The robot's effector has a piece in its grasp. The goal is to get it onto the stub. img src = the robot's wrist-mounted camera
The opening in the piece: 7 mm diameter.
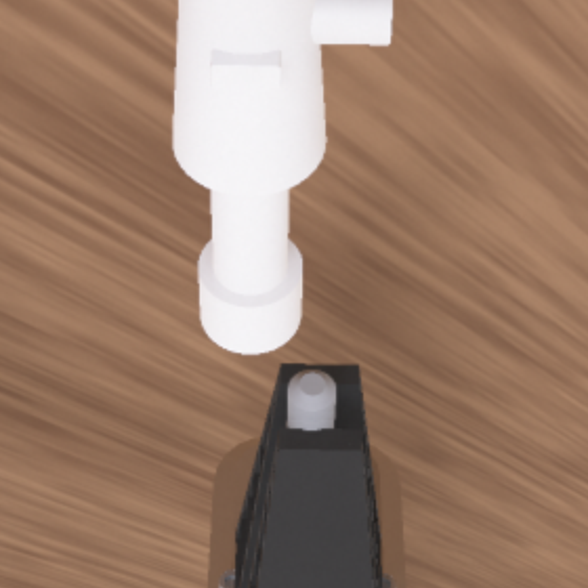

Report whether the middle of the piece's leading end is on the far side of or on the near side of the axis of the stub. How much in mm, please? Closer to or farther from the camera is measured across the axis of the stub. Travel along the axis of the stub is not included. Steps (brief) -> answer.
Leading end at [250, 314], stub at [312, 384]
Gap along the axis ≈ 22.1 mm
Pushed straight on, it lands at [251, 409]
Its miss has a component of 26.0 px to the near side
Scale that way ≈ 6.56 px/mm
Offset = 26.0 / 6.56 = 4.0 mm
Answer: near side, 4.0 mm
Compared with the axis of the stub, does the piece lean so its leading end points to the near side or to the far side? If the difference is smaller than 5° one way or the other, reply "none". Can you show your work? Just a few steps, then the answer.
Leading end at [250, 314]
30 mm back along its center line: [249, 141]
If it were straight, that would be at [248, 152]
The difference has a component of 11.5 px to the far side
At about 7.18 px/mm, that's 11.5 / 7.18 = 1.6 mm
Its rear end leans asin(1.6 / 30) = 3° that way, so its leading end points to the near side
Answer: none
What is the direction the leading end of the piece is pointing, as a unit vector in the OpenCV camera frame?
[0.00, 0.70, 0.71]
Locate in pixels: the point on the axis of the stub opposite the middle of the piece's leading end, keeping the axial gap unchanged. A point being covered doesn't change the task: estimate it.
[316, 288]
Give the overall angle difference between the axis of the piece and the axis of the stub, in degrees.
3°
